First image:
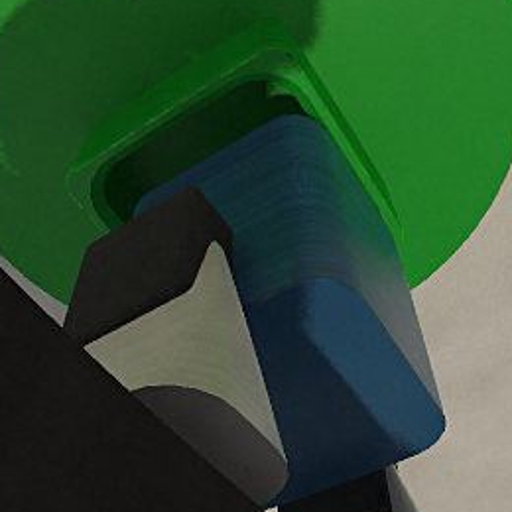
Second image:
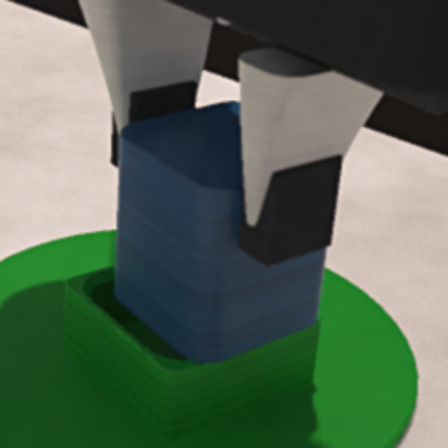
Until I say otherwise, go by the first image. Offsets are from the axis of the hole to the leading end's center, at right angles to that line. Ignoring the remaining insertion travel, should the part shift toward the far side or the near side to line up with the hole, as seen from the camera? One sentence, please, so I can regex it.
It should shift toward the near side.
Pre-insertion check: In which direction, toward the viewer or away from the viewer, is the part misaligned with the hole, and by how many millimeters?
Away from the viewer, 4.3 mm
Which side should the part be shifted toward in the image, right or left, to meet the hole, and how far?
Left, 5.1 mm
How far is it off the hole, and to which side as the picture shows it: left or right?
5.1 mm to the right
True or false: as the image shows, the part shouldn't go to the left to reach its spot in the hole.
False
